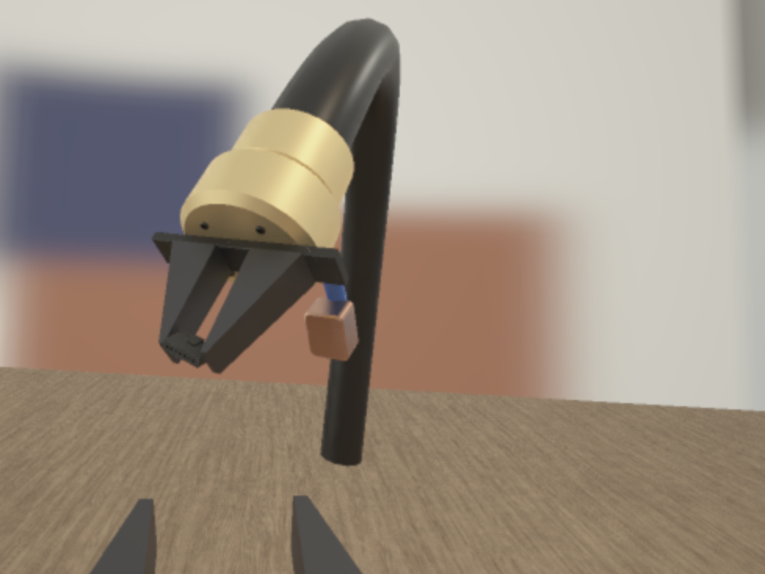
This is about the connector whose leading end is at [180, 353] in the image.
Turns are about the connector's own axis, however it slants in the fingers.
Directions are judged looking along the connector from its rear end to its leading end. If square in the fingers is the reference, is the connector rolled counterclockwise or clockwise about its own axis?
counterclockwise

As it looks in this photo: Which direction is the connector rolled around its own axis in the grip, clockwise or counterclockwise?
clockwise

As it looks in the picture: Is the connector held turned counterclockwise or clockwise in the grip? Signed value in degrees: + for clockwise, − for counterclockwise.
16
